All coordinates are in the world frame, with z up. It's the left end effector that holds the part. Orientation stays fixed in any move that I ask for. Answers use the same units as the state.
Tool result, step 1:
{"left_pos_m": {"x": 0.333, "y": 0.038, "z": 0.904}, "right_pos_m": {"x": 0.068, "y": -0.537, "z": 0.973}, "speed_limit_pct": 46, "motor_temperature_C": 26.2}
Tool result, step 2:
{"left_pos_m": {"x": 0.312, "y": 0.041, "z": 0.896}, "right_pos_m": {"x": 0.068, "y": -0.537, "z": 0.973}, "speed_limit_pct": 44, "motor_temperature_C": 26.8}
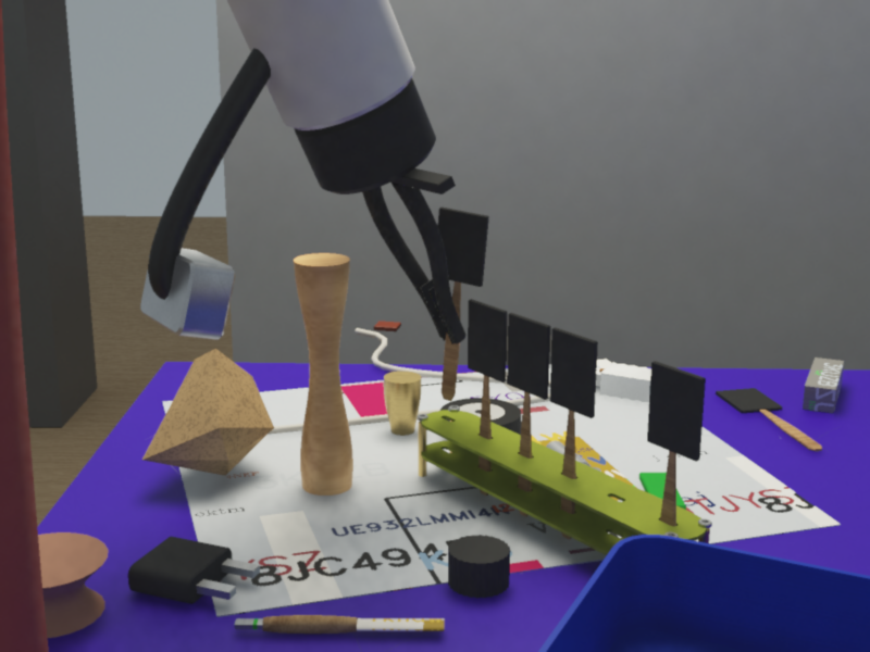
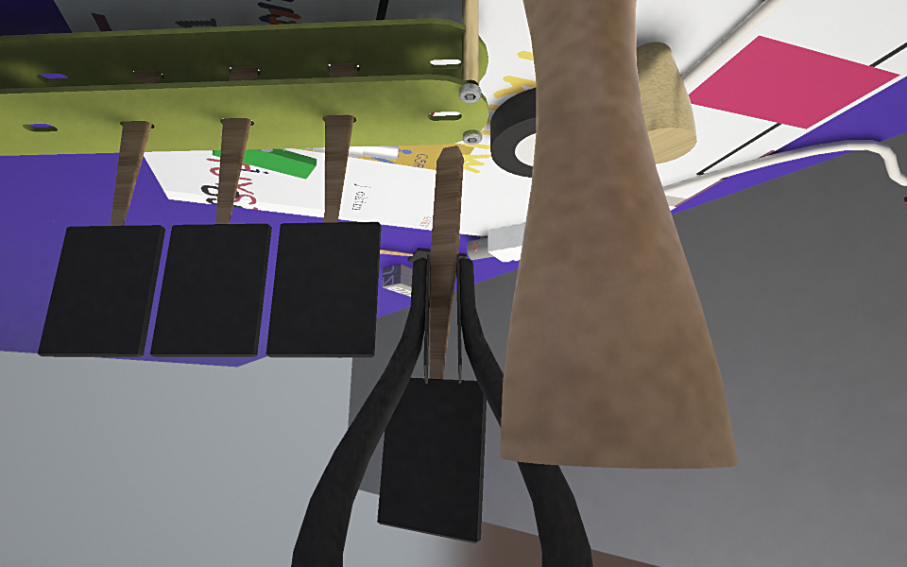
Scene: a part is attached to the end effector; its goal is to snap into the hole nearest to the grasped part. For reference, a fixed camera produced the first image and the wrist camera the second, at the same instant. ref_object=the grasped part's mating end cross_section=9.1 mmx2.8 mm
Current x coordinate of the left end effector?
0.312
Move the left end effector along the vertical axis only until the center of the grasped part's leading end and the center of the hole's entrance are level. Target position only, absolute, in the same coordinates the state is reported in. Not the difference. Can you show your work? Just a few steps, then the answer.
Now at {"x": 0.312, "y": 0.041, "z": 0.896}
Move by {"x": 0.000, "y": 0.000, "z": -0.011}
x: 0.312 + 0.000 = 0.312
y: 0.041 + 0.000 = 0.041
z: 0.896 - 0.011 = 0.885
So: {"x": 0.312, "y": 0.041, "z": 0.885}
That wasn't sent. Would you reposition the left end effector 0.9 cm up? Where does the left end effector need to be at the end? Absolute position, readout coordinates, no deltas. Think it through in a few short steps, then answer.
Now at {"x": 0.312, "y": 0.041, "z": 0.896}
Move by {"x": 0.000, "y": 0.000, "z": 0.009}
x: 0.312 + 0.000 = 0.312
y: 0.041 + 0.000 = 0.041
z: 0.896 + 0.009 = 0.905
So: {"x": 0.312, "y": 0.041, "z": 0.905}
